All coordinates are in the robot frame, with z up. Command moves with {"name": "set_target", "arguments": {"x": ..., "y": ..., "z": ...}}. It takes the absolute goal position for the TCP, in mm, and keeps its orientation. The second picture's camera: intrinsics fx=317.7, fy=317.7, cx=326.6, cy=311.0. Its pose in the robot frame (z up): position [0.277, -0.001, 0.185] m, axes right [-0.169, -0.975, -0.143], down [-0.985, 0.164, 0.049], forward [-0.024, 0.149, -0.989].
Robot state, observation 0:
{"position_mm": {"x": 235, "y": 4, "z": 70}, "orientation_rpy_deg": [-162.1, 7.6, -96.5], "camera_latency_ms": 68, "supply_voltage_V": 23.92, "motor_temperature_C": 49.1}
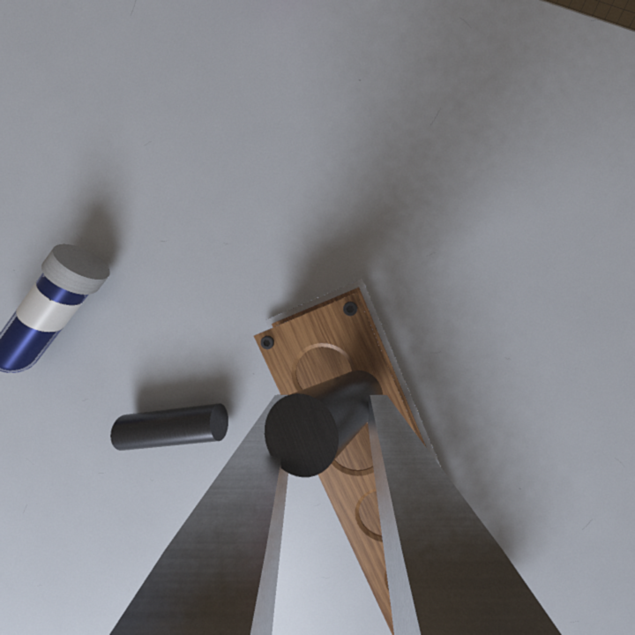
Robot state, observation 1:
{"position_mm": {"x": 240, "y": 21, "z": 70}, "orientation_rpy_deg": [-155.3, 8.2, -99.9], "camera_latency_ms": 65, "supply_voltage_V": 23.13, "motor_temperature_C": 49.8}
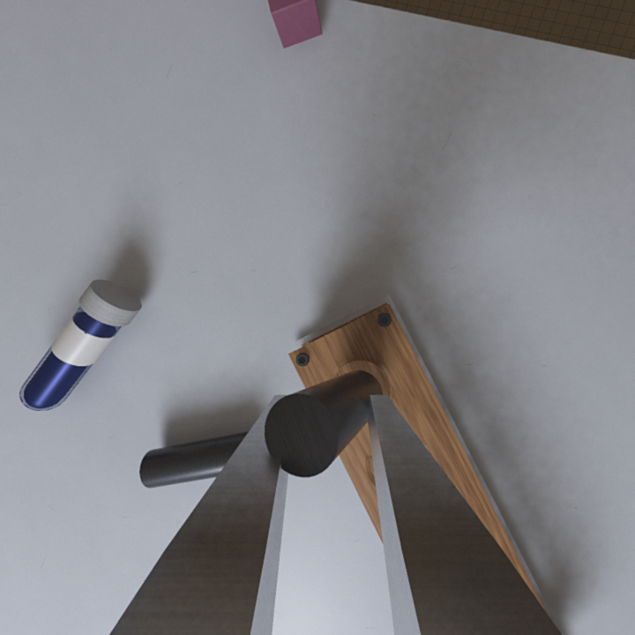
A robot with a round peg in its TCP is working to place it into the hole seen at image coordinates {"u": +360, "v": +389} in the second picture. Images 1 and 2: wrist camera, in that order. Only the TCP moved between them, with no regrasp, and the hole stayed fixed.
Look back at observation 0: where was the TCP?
{"x": 235, "y": 4, "z": 70}

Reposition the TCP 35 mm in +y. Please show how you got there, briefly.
Now at {"x": 240, "y": 21, "z": 70}
Move by {"x": 0, "y": 35, "z": 0}
x: 240 + 0 = 240
y: 21 + 35 = 56
z: 70 + 0 = 70
Answer: {"name": "set_target", "arguments": {"x": 240, "y": 56, "z": 70}}
